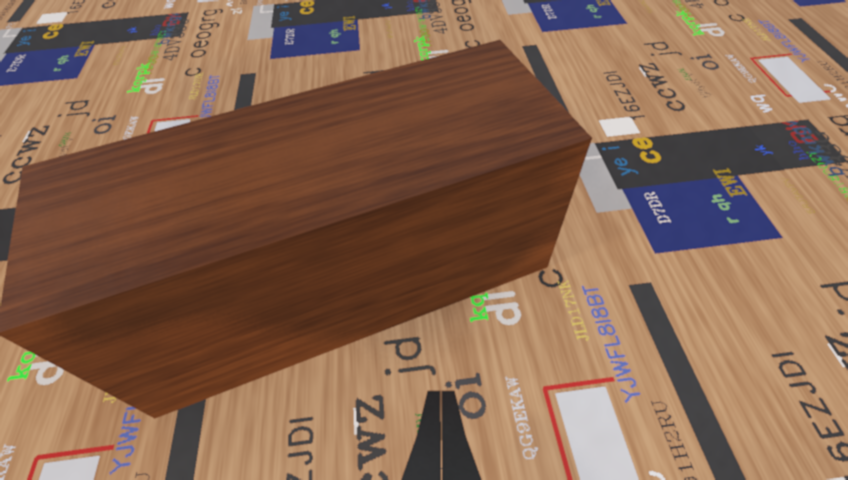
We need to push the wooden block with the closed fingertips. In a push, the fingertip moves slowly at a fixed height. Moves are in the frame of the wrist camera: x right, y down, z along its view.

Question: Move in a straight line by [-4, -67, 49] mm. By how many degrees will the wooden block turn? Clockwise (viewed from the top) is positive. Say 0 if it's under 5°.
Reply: -25

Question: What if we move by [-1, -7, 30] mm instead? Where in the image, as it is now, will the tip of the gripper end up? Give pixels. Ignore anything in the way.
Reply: [432, 351]

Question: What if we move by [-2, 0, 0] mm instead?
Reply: [430, 415]

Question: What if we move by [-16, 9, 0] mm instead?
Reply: [369, 457]
